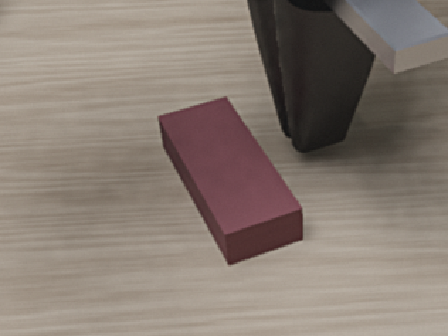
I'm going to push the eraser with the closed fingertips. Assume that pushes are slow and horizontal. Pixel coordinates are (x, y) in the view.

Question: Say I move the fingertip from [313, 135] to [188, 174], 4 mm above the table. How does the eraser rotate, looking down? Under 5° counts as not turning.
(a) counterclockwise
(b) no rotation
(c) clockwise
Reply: a
